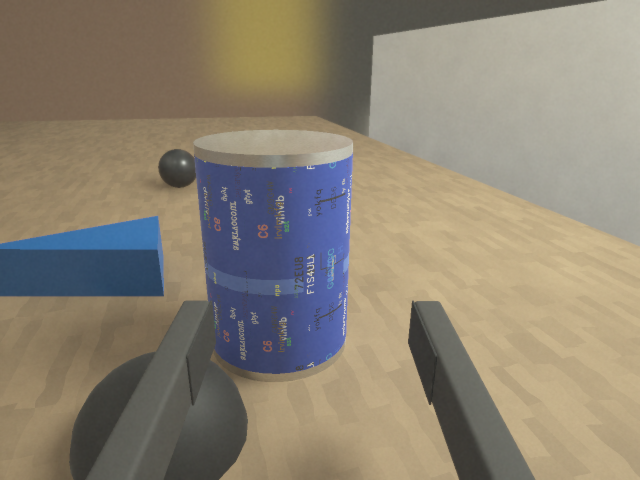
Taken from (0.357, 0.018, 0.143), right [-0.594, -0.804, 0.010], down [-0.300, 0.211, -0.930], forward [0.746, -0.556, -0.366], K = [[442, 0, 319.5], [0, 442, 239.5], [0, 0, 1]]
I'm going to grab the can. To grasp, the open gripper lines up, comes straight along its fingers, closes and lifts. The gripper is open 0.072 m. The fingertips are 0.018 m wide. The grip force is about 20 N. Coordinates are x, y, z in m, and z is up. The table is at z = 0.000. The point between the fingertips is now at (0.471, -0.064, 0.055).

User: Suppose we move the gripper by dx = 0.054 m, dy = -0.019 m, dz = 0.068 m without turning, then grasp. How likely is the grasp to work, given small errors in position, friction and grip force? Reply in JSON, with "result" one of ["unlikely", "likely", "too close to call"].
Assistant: {"result": "unlikely"}

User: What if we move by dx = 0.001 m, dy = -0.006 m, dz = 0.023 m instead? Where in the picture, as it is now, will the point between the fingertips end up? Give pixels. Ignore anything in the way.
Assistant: (324, 260)

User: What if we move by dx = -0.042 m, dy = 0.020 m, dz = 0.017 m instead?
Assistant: (344, 361)

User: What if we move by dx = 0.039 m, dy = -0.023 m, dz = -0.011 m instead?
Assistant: (304, 290)

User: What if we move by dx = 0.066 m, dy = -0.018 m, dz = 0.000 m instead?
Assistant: (265, 253)
